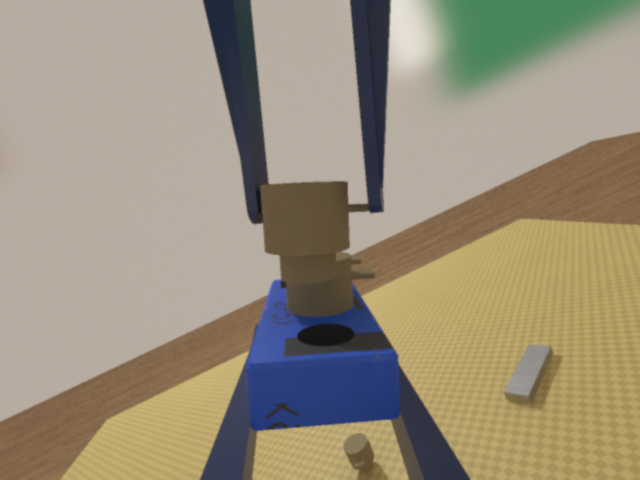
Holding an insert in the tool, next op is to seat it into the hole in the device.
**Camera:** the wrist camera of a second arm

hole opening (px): (325,334)
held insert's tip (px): (308,277)
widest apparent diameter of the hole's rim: 58 px
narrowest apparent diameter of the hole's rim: 23 px
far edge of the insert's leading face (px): (309,271)
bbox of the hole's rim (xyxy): [297, 323, 354, 346]
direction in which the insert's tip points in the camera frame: [0.04, 0.99, 0.13]

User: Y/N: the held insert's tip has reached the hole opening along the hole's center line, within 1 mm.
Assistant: no
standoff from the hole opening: 21.5 mm
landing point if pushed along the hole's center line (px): (311,333)

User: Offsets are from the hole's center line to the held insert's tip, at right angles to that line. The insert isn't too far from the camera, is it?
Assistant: Yes, it is.

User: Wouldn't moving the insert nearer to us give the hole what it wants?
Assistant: Yes

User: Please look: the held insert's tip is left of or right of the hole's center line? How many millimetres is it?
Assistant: left, 5.1 mm

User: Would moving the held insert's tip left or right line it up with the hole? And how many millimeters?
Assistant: right, 5.1 mm
